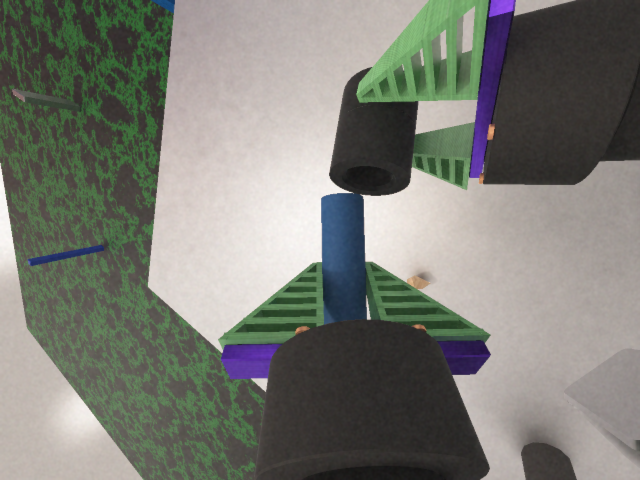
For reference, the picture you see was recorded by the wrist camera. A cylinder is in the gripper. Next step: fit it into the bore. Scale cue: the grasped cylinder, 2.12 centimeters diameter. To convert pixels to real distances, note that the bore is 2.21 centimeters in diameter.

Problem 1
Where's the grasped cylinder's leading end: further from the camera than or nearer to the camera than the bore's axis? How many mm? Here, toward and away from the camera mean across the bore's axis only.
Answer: further, 5.8 mm

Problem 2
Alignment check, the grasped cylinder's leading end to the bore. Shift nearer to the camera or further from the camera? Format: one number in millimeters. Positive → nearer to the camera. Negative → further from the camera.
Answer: 5.8

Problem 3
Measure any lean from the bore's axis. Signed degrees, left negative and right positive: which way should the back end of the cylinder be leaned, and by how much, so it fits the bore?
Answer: -9.7°

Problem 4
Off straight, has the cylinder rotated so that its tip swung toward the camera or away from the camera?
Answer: Toward the camera

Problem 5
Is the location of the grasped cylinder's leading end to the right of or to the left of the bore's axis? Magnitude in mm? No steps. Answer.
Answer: left, 11.2 mm

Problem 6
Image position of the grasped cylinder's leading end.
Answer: [342, 198]

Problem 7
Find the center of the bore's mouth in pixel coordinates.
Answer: [368, 179]

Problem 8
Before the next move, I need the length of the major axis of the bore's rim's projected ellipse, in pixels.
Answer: 47 px

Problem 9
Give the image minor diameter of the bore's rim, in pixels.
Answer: 21 px

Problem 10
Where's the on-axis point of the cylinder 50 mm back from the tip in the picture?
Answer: [344, 300]

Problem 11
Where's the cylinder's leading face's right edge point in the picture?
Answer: [363, 197]

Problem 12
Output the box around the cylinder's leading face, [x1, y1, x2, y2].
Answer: [321, 192, 363, 203]

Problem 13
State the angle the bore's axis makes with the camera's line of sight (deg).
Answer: 63.7°

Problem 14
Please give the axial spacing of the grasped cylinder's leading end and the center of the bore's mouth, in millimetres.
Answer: 8.9 mm

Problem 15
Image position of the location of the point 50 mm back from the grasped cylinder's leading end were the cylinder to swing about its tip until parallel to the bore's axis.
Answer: [325, 300]

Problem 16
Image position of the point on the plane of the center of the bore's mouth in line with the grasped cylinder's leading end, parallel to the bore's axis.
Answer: [344, 182]
